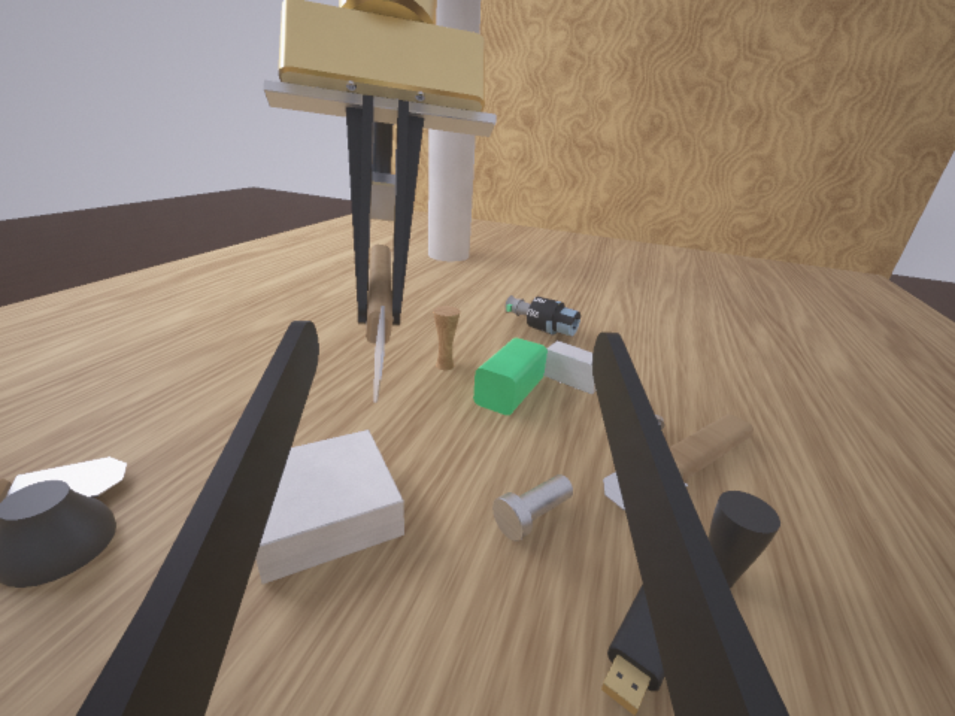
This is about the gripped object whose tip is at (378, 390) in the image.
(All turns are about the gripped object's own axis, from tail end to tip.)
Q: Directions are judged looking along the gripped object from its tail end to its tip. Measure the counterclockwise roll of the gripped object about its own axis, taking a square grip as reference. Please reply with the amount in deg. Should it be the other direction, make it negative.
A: +5
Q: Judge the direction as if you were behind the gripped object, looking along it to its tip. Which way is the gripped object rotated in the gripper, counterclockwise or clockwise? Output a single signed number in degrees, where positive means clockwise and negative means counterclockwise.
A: -5
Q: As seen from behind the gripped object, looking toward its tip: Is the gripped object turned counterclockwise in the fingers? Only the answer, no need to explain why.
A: Yes
